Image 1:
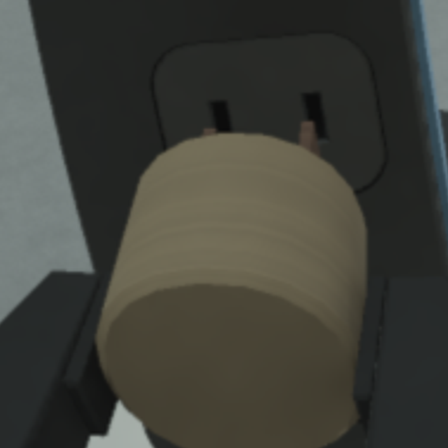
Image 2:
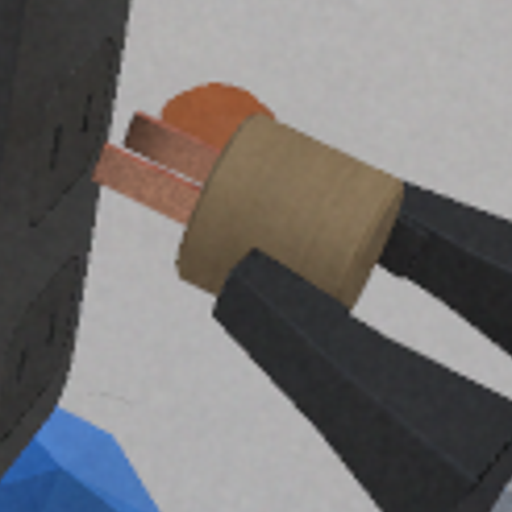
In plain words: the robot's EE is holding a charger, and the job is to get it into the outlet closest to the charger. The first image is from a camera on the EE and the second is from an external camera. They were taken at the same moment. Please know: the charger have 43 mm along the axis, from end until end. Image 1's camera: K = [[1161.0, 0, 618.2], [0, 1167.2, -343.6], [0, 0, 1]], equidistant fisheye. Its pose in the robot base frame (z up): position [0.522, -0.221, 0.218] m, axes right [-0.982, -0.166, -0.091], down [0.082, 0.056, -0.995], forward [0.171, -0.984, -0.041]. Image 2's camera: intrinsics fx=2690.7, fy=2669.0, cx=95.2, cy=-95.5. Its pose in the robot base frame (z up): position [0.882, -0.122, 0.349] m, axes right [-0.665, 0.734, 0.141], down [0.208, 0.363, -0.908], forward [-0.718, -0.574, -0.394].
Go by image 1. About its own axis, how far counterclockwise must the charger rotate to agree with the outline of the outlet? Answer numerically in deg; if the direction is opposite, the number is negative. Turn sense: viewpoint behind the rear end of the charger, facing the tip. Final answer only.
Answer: 0.0
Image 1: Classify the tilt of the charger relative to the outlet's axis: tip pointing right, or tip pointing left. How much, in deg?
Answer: Left, 2.2°
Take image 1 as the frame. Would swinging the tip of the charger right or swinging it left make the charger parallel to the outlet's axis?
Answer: Right
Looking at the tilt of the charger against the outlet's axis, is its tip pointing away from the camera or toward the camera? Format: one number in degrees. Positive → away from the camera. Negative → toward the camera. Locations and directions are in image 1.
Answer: -8.7
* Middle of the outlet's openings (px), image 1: (268, 122)
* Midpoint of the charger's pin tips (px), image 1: (263, 144)
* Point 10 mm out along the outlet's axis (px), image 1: (261, 154)
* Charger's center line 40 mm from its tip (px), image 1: (232, 361)
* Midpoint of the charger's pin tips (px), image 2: (113, 143)
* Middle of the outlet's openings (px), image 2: (72, 130)
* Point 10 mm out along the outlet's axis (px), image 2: (132, 149)
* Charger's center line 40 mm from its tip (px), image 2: (351, 258)
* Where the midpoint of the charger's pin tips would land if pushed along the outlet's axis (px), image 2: (71, 130)
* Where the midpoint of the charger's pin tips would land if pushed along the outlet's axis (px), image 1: (268, 122)
